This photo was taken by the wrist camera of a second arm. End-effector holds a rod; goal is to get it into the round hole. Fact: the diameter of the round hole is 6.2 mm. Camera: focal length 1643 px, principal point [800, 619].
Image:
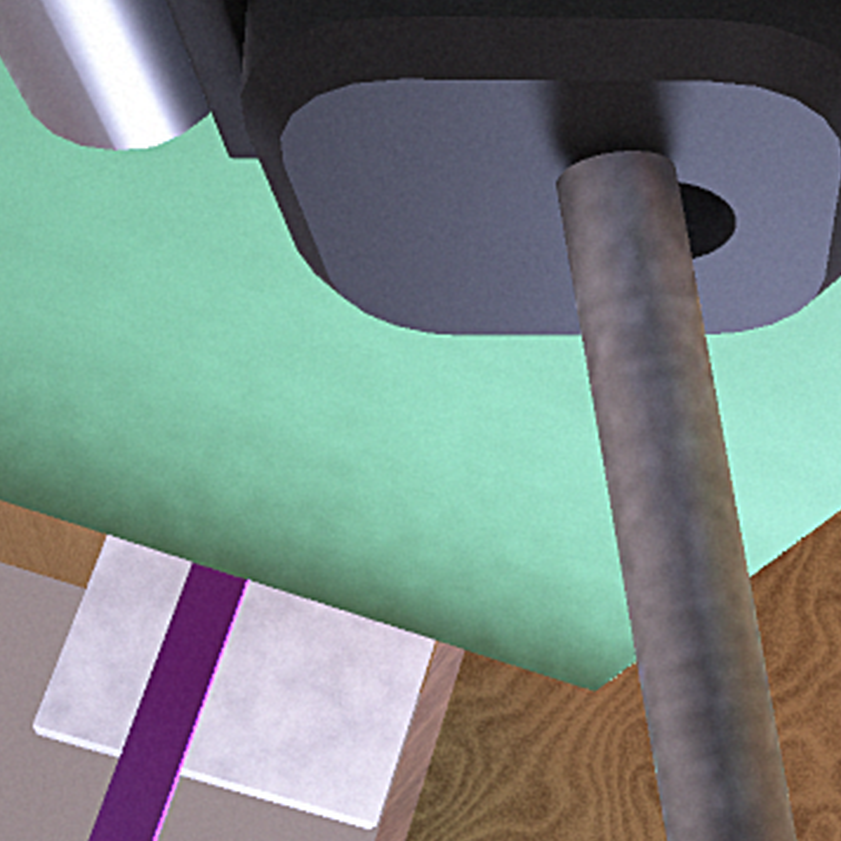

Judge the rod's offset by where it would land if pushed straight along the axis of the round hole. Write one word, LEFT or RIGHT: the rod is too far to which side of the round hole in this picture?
LEFT
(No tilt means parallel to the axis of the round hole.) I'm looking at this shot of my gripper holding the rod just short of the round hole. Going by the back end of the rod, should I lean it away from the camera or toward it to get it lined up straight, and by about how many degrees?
Toward the camera, 9.7°
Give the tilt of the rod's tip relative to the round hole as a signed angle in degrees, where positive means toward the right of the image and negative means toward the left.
-8.9°
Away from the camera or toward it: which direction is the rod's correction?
Away from the camera.
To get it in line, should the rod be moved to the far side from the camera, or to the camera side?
To the far side from the camera, 4 mm.
